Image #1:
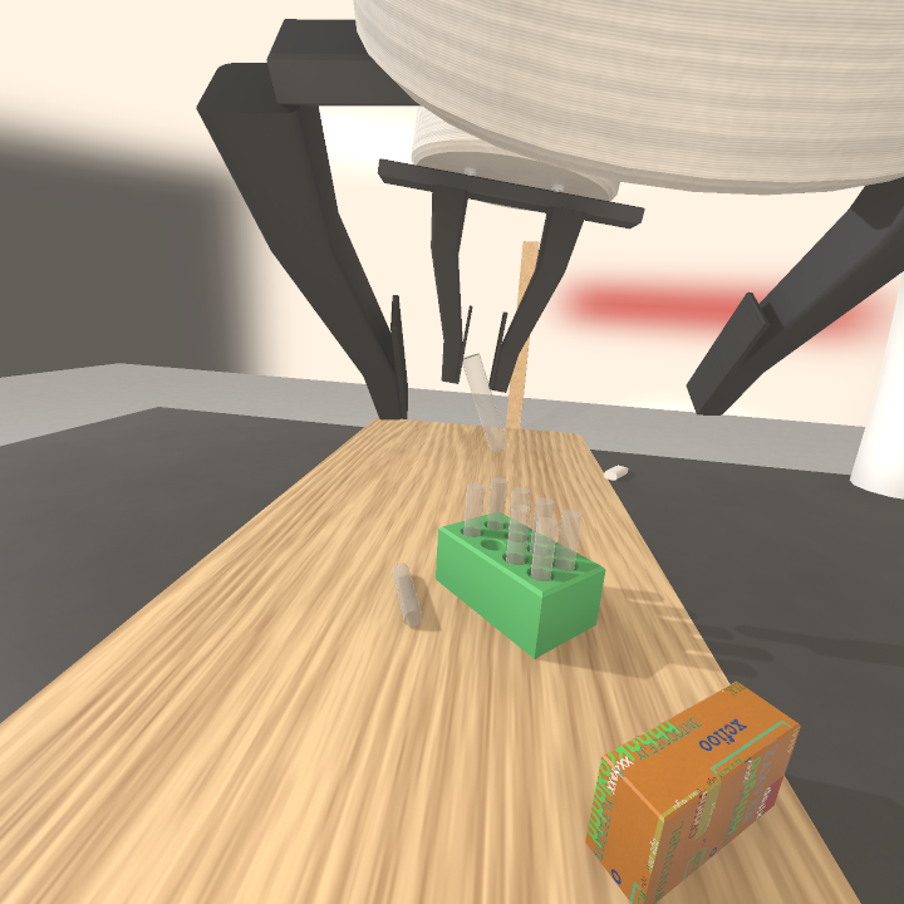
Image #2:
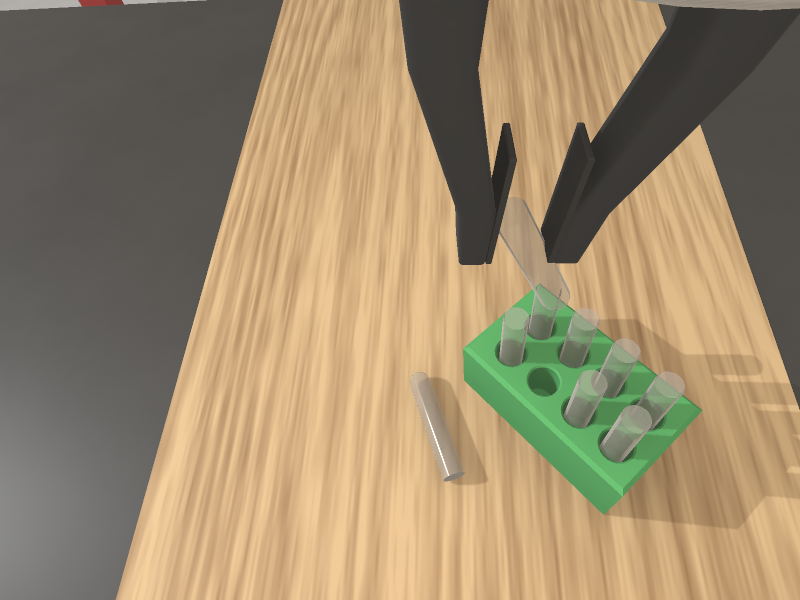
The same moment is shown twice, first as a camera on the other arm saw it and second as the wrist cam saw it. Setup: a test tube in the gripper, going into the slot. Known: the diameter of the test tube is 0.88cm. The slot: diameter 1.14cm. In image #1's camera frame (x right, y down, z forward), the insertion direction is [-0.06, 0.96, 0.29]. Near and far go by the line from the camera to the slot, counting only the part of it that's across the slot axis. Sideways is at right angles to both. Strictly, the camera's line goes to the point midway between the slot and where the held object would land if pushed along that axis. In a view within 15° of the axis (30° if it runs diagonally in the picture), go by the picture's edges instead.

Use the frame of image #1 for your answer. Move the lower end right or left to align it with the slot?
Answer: Right
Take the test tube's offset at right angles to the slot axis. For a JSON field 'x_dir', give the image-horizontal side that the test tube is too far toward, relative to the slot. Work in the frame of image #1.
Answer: left
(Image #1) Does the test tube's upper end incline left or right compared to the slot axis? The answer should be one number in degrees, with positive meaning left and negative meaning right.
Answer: +21
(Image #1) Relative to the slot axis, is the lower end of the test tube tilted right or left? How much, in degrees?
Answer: 21 deg right
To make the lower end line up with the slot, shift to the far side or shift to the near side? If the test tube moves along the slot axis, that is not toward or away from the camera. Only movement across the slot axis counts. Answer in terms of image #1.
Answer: Near side
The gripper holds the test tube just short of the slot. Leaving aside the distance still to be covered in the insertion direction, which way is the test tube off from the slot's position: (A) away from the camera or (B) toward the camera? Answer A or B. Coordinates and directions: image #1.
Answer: A
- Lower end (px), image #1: [499, 450]
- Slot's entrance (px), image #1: [492, 544]
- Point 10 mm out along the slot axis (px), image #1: [494, 525]
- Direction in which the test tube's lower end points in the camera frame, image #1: [0.31, 0.91, 0.27]
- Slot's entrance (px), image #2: [544, 380]
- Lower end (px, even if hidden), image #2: [558, 301]
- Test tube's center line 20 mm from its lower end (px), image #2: [539, 268]
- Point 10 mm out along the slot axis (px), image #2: [547, 369]
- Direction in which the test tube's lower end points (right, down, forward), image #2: [0.46, 0.44, 0.77]
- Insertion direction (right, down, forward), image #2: [0.10, 0.52, 0.85]
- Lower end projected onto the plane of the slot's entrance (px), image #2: [541, 368]
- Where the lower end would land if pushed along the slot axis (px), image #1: [491, 539]
